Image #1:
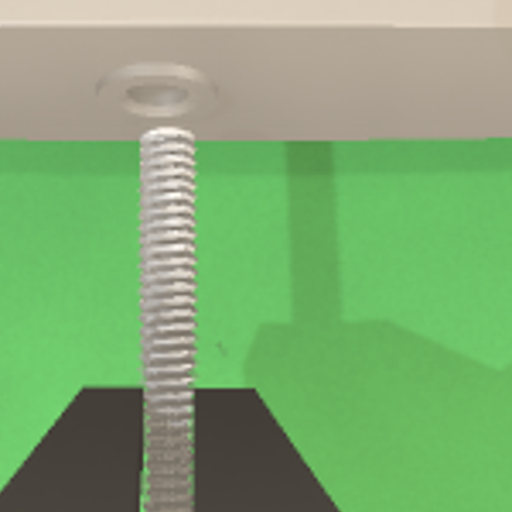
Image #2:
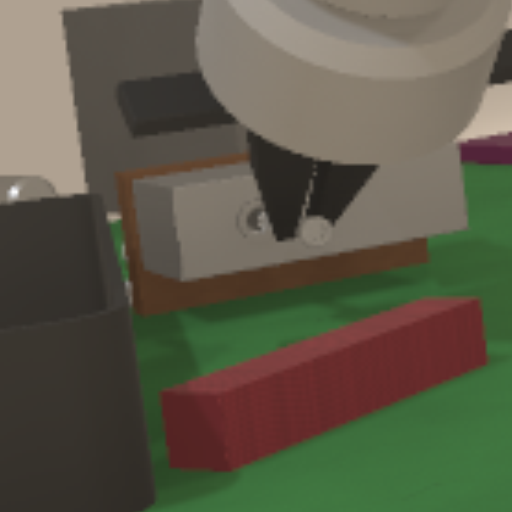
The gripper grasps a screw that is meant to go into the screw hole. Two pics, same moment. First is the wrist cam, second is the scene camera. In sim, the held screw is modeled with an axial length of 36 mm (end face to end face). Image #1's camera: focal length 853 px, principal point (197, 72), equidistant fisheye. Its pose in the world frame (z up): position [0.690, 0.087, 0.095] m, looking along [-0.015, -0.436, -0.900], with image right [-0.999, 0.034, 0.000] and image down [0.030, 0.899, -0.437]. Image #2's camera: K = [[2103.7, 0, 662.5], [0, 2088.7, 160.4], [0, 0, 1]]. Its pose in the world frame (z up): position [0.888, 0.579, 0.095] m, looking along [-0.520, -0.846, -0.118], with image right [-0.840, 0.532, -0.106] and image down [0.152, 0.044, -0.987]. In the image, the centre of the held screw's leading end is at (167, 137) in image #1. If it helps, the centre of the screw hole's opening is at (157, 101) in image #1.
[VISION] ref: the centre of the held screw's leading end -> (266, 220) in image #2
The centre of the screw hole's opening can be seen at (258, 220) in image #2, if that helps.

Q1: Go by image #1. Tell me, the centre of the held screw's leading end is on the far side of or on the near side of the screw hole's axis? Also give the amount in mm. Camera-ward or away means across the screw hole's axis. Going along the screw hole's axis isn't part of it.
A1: 0.2 mm to the near side

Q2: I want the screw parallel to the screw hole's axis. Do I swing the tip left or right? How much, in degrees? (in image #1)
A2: 1° right

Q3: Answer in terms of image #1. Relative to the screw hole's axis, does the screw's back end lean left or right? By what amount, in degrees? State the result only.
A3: 1° right
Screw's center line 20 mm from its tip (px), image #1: (168, 370)
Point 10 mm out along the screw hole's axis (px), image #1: (155, 210)
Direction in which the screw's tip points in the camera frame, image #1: [-0.01, -0.90, 0.43]
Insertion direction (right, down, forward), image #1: [0.00, -0.90, 0.44]
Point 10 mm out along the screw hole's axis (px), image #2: (271, 223)
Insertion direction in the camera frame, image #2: [-0.50, -0.05, 0.86]
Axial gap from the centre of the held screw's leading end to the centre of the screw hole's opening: 3.5 mm
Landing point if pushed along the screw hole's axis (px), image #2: (261, 219)
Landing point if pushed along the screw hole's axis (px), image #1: (168, 100)
